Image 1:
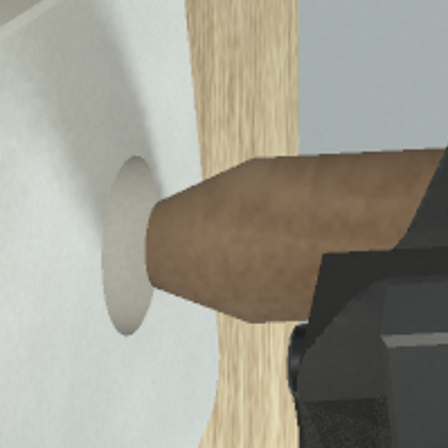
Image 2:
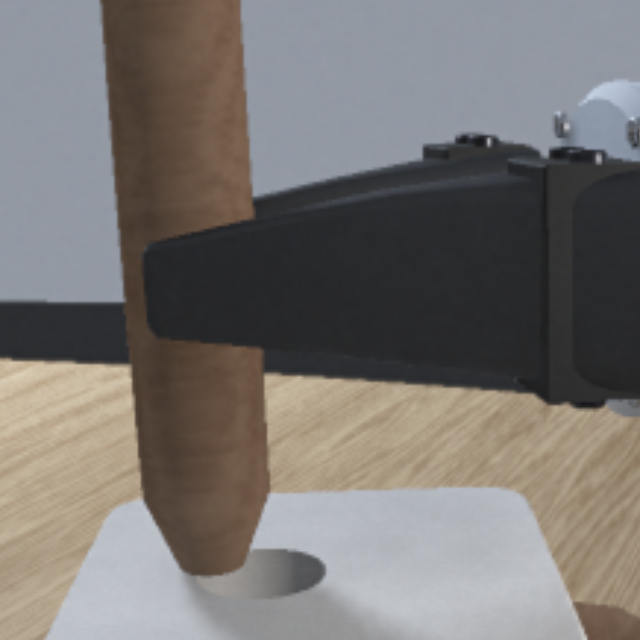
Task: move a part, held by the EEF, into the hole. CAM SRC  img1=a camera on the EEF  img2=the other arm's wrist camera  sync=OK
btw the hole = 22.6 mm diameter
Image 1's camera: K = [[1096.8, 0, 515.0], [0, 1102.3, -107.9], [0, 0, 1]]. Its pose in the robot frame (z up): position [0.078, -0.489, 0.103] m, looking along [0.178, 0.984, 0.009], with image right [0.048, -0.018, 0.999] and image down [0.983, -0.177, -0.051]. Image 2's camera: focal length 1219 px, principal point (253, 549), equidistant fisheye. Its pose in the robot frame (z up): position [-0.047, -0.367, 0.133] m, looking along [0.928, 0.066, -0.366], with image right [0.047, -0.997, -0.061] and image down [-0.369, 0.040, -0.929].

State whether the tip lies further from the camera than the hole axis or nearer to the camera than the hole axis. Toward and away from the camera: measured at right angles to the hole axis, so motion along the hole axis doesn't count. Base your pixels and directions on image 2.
Further

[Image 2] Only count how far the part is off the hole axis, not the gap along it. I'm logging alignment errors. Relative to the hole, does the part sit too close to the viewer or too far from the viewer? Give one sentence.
It sits too far from the viewer.

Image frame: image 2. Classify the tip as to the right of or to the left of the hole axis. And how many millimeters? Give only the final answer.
8 mm left

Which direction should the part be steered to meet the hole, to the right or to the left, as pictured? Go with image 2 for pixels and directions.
It should be steered to the right.
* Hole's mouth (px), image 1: (133, 243)
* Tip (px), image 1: (158, 244)
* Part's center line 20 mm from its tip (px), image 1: (300, 236)
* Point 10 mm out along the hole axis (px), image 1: (209, 239)
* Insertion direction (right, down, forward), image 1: [-1.00, 0.05, -0.01]
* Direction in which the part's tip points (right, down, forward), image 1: [-1.00, 0.05, -0.01]
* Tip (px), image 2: (212, 563)
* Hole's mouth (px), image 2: (261, 572)
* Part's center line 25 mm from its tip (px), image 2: (201, 427)
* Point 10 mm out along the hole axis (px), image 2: (257, 518)
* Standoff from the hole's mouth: 0 mm
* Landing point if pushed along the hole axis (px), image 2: (212, 564)
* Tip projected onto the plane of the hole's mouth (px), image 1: (157, 244)
